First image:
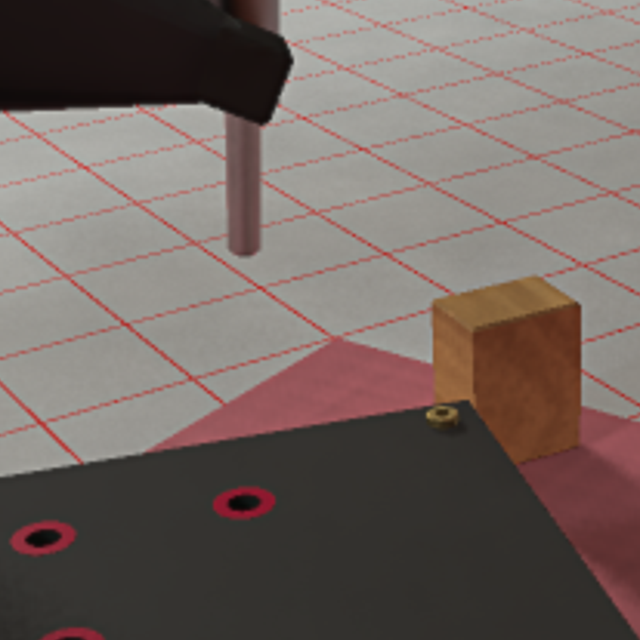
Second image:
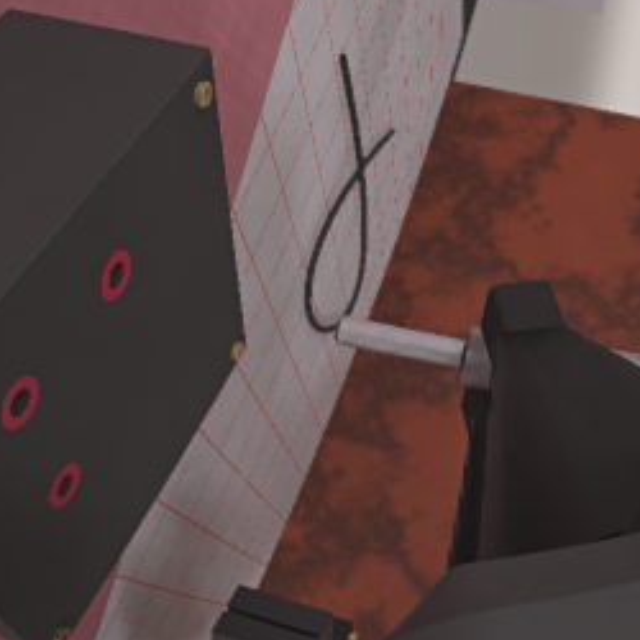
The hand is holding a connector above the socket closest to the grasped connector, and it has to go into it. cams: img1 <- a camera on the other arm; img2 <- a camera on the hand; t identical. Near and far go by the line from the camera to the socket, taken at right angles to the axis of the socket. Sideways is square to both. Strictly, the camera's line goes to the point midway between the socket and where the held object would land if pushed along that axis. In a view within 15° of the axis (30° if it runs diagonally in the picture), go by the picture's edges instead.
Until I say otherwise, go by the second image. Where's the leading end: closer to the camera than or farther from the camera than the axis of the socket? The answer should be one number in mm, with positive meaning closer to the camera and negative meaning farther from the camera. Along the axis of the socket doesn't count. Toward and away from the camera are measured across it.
-1.9

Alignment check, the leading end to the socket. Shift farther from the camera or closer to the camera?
Closer
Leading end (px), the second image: (337, 328)

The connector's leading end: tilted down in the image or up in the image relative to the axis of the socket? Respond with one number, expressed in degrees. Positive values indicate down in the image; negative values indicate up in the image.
3
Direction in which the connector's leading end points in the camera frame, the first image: [-0.05, 0.85, 0.52]
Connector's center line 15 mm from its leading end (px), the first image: (242, 127)
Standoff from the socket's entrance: 33.6 mm
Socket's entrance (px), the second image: (116, 275)
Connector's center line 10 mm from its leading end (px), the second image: (408, 344)
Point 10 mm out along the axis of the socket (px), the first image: (236, 433)
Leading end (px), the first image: (244, 252)
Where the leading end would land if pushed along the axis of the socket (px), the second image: (127, 262)
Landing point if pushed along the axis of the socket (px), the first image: (268, 499)

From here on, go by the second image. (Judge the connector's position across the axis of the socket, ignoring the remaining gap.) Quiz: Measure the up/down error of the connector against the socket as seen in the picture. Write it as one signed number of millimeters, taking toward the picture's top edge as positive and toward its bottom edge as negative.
+2.4 mm
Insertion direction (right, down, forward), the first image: [0.03, 0.84, 0.54]
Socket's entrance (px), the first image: (244, 503)

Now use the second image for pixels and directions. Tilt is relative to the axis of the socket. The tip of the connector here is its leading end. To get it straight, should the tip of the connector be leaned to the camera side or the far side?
Lean it 3° to the far side.
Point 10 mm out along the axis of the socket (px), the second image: (174, 295)
